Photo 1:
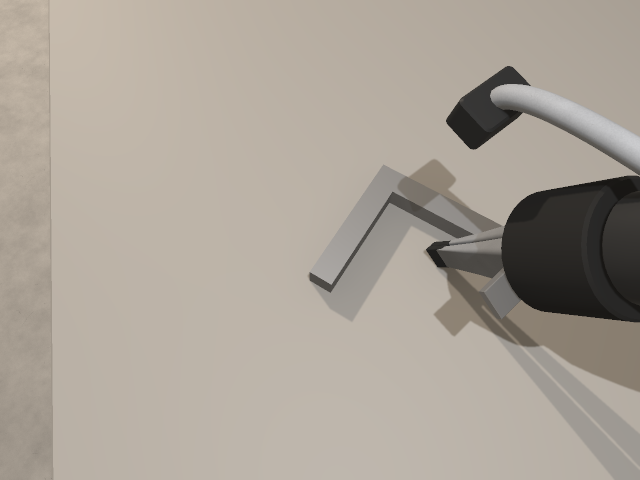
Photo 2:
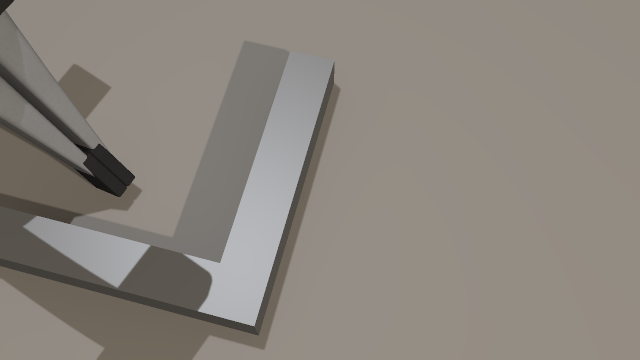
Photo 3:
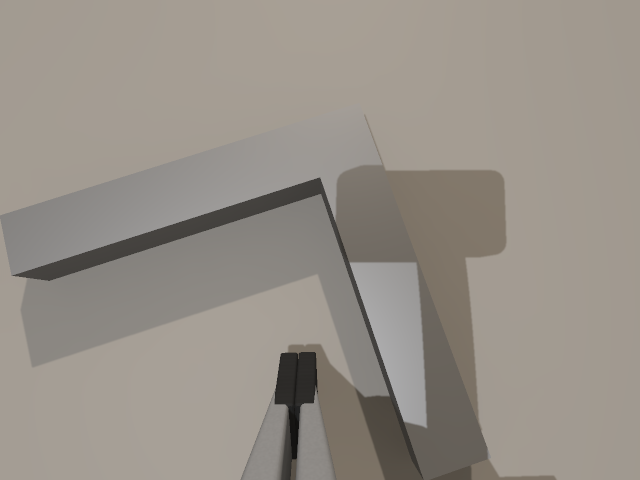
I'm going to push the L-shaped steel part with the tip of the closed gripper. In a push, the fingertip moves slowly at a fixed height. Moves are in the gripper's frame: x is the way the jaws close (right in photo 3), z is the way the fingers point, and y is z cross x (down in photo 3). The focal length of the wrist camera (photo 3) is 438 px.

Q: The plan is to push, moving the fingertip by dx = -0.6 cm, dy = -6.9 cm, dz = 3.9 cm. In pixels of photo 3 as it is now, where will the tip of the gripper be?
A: (278, 154)

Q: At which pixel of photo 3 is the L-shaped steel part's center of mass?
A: (282, 243)

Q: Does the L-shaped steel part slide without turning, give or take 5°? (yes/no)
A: yes
